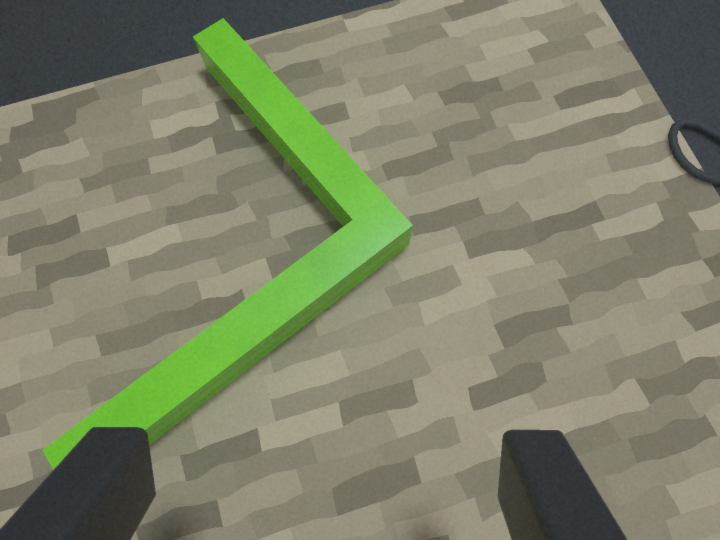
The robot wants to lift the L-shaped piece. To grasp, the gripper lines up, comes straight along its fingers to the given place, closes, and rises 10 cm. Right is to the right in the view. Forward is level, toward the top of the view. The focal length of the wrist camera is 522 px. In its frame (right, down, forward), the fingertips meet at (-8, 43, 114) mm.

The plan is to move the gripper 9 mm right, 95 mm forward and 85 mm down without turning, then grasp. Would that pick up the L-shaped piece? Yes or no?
Yes
